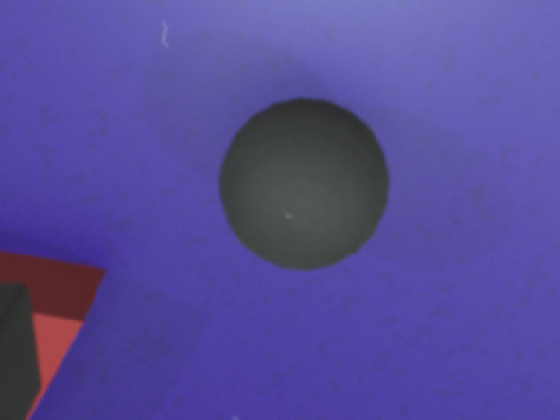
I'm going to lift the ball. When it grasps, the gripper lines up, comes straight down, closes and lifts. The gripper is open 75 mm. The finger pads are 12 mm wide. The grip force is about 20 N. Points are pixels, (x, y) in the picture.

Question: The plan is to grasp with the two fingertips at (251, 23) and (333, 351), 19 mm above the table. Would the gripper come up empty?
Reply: No.
